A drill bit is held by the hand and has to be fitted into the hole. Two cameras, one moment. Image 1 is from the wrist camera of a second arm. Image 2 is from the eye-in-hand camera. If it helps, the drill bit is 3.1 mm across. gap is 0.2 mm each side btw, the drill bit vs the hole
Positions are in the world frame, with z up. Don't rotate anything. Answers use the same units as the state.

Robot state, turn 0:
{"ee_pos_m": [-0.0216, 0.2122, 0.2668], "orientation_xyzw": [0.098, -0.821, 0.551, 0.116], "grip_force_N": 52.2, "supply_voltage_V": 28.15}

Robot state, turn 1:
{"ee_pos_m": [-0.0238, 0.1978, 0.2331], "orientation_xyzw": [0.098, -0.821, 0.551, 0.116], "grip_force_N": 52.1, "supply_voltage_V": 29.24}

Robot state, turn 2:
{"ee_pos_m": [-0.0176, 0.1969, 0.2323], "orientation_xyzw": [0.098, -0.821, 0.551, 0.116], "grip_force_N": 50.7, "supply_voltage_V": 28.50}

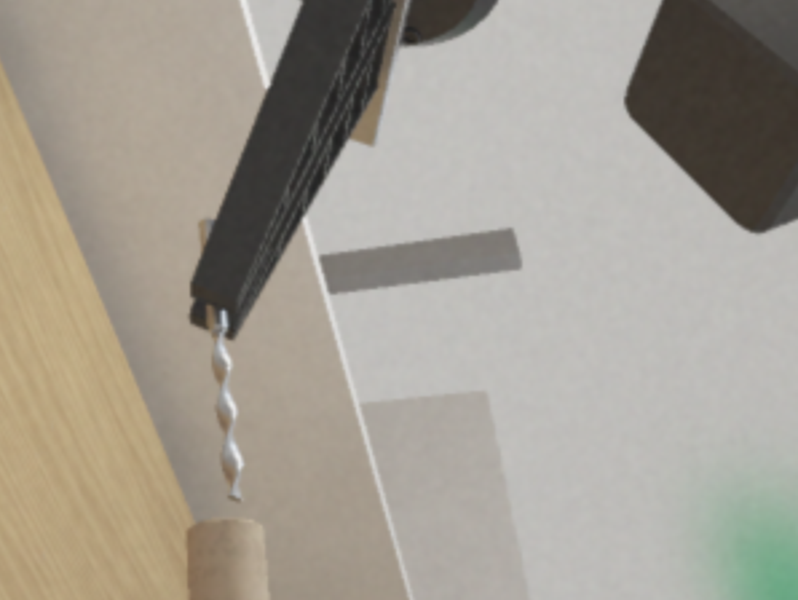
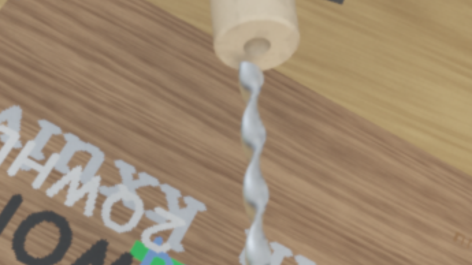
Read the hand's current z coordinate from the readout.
0.2323
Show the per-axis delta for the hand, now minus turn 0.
[0.0040, -0.0153, -0.0345]
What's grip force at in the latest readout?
50.7 N
